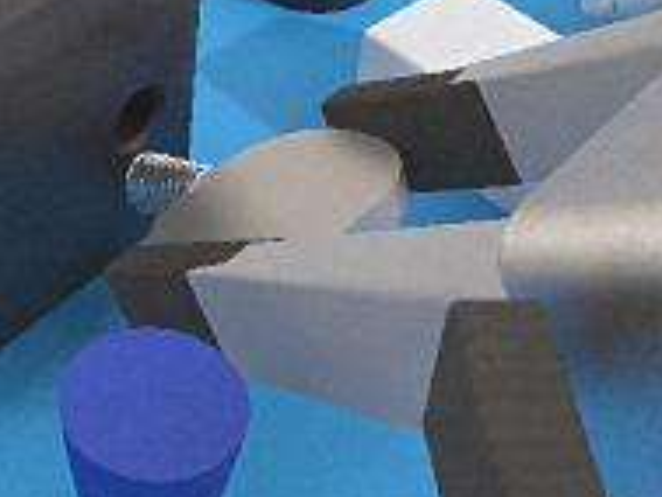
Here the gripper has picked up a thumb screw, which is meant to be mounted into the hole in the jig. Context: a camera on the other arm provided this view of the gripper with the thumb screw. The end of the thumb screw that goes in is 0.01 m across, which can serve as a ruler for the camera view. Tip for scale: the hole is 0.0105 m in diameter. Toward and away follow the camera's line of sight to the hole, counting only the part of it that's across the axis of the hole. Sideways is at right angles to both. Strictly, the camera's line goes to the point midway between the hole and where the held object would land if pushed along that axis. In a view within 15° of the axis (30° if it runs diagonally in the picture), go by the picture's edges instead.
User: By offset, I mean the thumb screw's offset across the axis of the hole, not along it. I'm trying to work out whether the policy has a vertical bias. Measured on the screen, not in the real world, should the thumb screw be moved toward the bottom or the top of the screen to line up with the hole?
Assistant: Top
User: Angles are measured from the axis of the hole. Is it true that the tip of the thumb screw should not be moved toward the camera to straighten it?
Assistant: No
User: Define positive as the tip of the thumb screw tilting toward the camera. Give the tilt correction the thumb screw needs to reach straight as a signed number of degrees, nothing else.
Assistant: 16
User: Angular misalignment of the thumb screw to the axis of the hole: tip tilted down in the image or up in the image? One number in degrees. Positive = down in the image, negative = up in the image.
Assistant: 14
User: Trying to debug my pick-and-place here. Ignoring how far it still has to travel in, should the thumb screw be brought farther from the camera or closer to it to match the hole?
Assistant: Closer
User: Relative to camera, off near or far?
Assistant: Far
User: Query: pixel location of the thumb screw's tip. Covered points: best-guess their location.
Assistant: (144, 180)
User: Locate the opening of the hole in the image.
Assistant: (138, 119)
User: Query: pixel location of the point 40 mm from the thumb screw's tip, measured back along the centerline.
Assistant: (338, 231)
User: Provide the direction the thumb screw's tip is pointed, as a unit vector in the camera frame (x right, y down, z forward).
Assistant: [-0.66, -0.09, 0.74]
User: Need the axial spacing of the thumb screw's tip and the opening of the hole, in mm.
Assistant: 2 mm
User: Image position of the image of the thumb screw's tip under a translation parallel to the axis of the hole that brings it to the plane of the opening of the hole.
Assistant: (136, 175)
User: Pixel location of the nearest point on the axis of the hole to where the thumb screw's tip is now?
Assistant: (147, 125)
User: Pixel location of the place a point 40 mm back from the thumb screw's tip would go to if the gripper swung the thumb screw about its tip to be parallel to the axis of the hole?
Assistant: (340, 309)
